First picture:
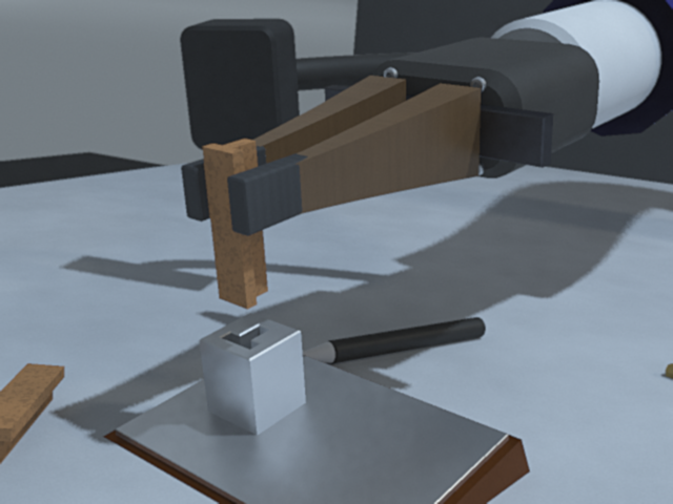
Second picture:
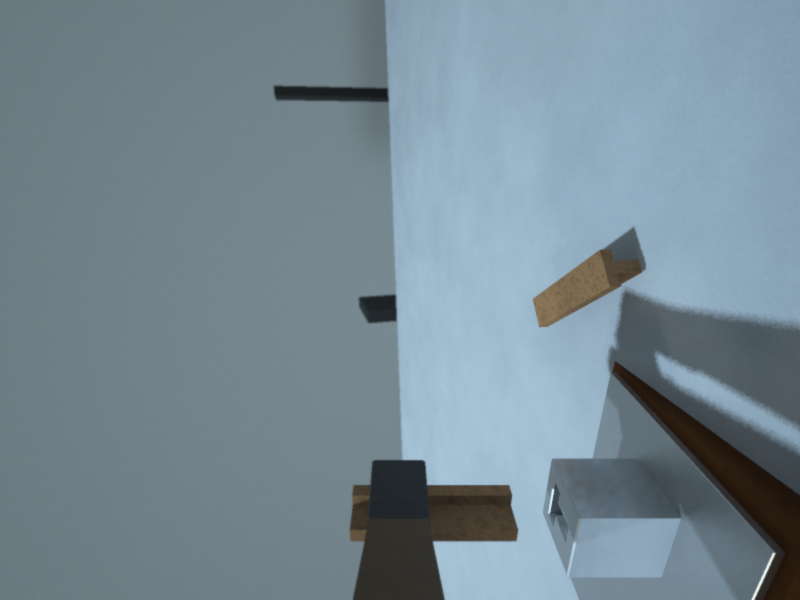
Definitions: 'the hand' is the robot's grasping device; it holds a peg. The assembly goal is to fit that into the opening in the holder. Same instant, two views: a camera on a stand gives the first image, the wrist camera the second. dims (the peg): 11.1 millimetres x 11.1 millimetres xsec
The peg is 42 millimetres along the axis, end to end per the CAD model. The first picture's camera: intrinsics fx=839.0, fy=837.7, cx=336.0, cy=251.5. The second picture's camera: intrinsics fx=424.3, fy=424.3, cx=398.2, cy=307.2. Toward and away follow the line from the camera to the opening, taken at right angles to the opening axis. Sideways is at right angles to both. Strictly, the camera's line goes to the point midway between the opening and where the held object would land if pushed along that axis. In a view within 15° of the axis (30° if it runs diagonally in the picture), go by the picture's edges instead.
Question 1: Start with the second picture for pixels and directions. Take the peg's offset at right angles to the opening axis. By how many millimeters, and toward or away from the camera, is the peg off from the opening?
1 mm away from the camera.
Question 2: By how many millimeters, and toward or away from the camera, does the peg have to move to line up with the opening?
1 mm toward the camera.
